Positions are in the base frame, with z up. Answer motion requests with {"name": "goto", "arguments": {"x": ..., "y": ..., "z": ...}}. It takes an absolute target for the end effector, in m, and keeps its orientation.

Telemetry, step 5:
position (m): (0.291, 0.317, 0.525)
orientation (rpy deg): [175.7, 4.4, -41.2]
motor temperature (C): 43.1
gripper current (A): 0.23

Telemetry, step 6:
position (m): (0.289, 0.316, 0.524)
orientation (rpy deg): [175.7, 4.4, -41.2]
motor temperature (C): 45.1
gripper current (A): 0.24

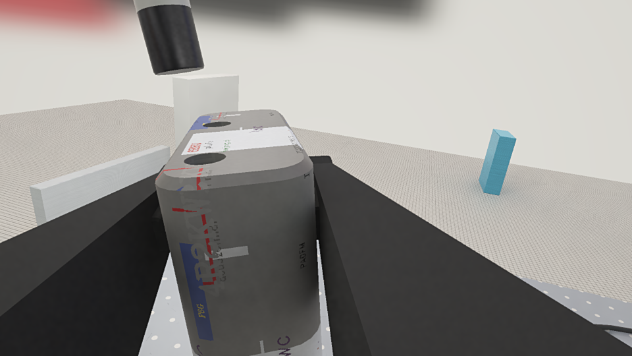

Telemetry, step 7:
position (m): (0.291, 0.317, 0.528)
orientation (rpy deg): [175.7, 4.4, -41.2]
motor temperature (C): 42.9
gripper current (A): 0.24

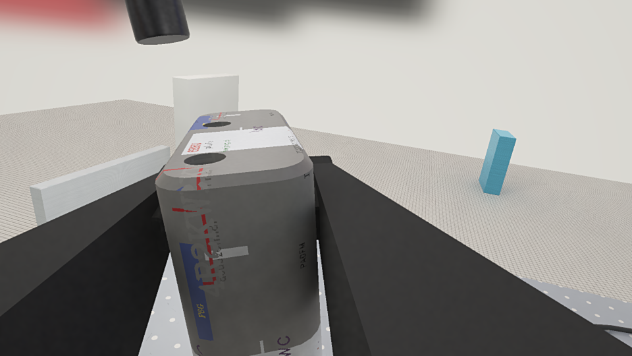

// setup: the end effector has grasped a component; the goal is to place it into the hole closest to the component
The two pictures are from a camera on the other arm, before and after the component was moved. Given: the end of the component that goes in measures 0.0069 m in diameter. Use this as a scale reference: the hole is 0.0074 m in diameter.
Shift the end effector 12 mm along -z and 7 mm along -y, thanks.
{"name": "goto", "arguments": {"x": 0.291, "y": 0.310, "z": 0.516}}
